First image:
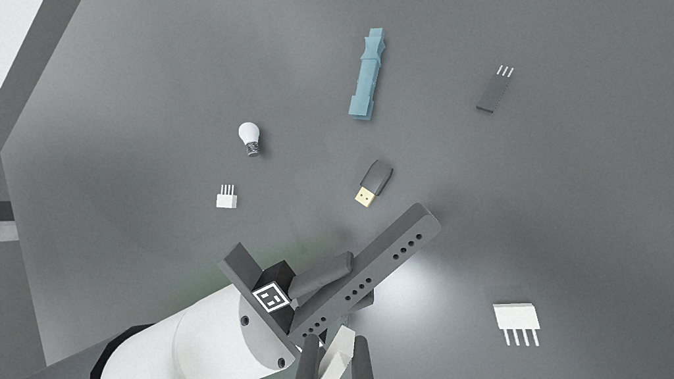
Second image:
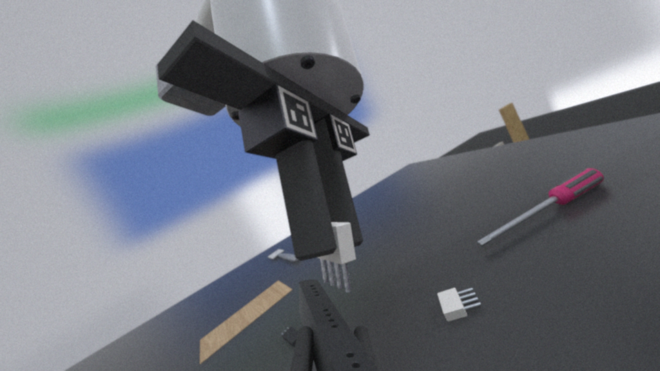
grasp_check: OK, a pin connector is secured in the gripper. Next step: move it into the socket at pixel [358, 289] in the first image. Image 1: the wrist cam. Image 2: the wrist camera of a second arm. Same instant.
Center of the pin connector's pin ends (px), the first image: [340, 329]
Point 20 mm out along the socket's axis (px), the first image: [359, 318]
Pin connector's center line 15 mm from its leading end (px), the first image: [336, 355]
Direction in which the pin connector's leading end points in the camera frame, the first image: [0.12, -0.17, 0.98]
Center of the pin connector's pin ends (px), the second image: [336, 286]
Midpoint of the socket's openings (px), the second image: [329, 317]
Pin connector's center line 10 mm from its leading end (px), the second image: [332, 259]
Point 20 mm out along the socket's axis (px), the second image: [328, 268]
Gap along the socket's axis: 0.017 m
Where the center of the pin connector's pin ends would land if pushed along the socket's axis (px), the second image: [337, 332]
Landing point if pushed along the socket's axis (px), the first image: [341, 304]
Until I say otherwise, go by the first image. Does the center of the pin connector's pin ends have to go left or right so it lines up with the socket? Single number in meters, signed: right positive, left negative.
0.009
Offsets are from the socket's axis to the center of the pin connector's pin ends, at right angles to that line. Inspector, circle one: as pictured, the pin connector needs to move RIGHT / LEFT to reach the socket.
Right
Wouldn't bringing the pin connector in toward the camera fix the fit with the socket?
Yes
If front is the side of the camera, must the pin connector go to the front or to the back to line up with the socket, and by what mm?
To the front, 9 mm.
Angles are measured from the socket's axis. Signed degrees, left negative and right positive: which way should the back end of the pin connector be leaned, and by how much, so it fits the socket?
+5°
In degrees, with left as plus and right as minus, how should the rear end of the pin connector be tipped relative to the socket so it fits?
-5°
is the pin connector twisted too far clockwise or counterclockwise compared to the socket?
counterclockwise
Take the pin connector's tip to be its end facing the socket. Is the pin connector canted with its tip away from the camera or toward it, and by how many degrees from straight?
Tip away from the camera, 5°
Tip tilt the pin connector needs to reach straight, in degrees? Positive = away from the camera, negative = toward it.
-5°
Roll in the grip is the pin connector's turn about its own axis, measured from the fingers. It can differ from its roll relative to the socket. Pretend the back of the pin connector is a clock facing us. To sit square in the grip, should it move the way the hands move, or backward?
It should move backward, 24°.
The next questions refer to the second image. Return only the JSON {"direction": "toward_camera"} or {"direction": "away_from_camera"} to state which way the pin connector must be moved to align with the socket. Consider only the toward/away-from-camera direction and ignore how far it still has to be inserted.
{"direction": "away_from_camera"}
